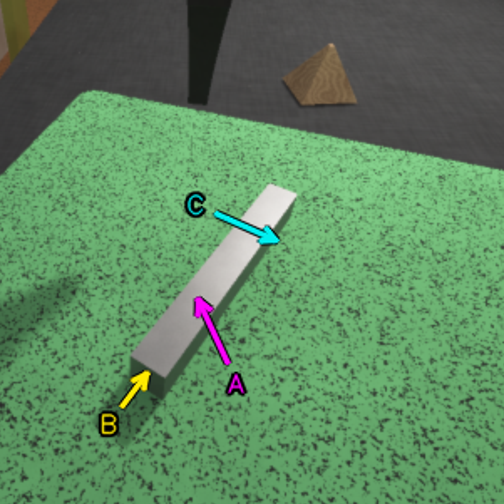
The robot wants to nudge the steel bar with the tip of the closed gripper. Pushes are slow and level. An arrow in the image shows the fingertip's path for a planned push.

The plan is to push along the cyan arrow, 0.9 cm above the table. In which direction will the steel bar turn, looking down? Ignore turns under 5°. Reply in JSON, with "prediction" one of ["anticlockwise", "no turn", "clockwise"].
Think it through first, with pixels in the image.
The push goes from (216, 214) to (275, 240).
In the image, it goes mostly right.
The center of mass is at (225, 274).
The push's line passes above the center of mass.
Pushing right, above the center of mass, turns it clockwise.
Answer: {"prediction": "clockwise"}
